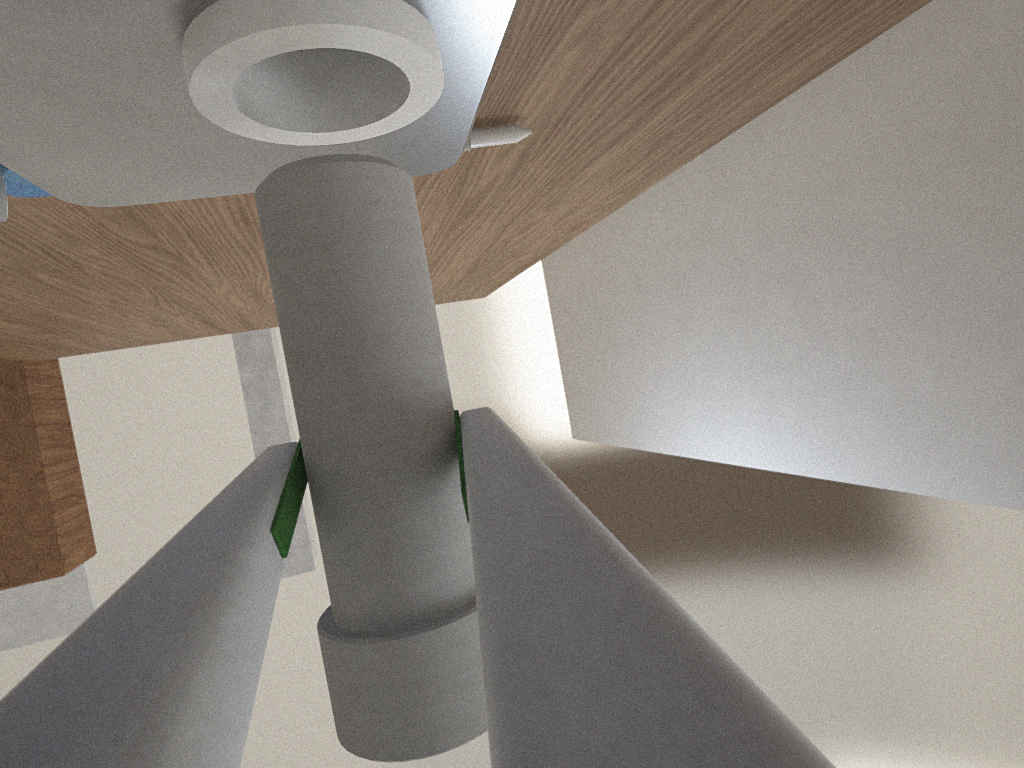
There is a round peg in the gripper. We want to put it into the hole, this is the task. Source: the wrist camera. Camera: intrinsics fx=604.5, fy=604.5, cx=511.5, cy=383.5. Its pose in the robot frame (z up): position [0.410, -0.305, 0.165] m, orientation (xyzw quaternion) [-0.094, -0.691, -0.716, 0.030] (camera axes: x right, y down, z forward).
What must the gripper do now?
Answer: It's lined up and straight, so guide it straight in.
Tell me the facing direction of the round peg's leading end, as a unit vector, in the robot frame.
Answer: [0.00, 0.00, -1.00]
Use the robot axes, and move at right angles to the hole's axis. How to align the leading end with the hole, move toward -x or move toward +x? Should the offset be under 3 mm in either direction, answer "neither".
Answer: neither
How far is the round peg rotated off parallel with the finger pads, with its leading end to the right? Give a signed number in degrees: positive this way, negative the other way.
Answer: 0
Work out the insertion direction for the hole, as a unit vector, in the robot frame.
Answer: [0.00, 0.00, -1.00]
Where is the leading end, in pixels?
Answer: (334, 179)
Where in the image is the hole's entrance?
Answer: (324, 96)
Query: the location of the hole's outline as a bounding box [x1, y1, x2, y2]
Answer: [231, 48, 409, 132]
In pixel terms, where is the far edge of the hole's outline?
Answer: (330, 132)
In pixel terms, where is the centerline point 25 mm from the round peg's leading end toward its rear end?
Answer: (359, 317)
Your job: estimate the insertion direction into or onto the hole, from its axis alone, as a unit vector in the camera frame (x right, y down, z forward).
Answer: [-0.18, -0.98, -0.03]
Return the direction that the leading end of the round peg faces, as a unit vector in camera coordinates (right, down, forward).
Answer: [-0.18, -0.98, -0.02]
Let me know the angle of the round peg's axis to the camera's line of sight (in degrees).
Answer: 71
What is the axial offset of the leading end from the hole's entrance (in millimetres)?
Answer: 14.9
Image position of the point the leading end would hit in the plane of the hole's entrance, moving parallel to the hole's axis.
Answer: (318, 97)
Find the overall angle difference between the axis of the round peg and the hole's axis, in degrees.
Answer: 0
